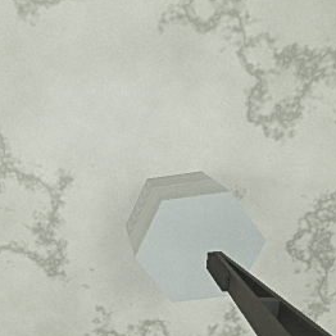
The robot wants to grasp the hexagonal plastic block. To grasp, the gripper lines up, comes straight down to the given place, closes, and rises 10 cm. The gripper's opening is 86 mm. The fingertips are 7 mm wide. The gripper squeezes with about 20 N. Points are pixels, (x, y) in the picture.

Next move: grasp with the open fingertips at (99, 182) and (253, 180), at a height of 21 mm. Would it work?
No.
